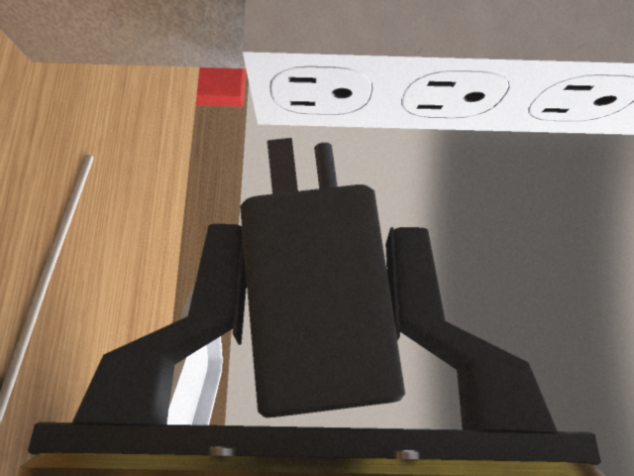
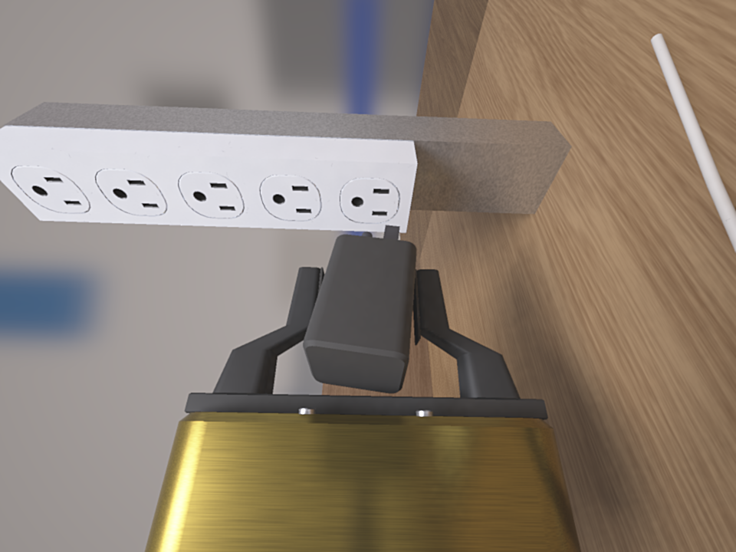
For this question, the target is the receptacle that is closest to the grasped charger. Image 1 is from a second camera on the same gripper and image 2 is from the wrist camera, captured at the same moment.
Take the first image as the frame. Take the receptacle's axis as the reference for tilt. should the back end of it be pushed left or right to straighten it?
left

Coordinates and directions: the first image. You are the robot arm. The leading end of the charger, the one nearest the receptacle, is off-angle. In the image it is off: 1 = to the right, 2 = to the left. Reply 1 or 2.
2

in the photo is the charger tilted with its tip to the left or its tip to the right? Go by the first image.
left

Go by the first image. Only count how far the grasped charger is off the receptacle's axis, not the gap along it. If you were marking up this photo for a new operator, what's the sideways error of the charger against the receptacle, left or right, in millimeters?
Left, 5.2 mm

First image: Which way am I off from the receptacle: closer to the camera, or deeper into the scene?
Closer to the camera.

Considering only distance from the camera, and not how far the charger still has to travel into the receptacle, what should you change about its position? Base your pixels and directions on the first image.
Move it farther from the camera

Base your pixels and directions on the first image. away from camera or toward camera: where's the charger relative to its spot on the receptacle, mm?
toward camera, 4.5 mm
